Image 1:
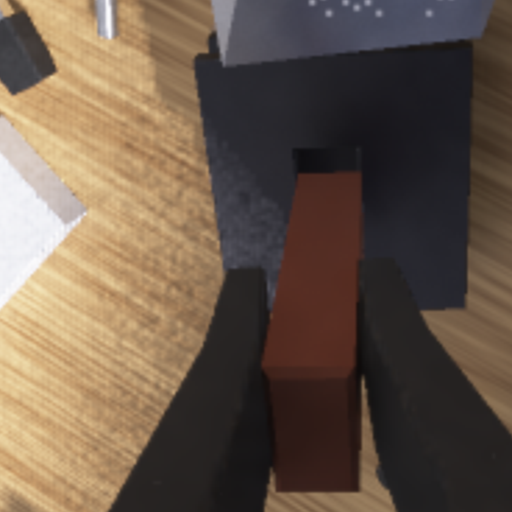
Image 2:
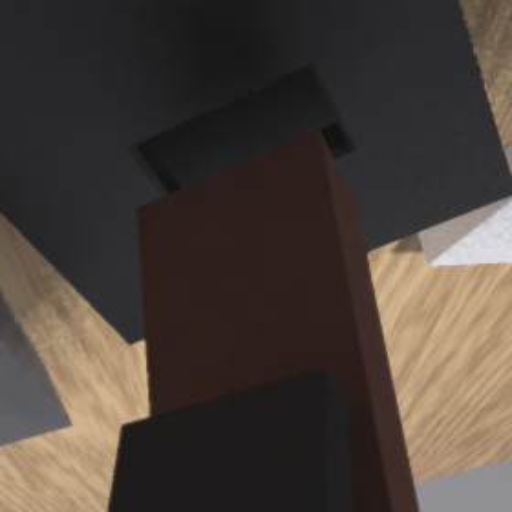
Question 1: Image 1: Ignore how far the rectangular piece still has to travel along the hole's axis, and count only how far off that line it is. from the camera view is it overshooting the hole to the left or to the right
to the right
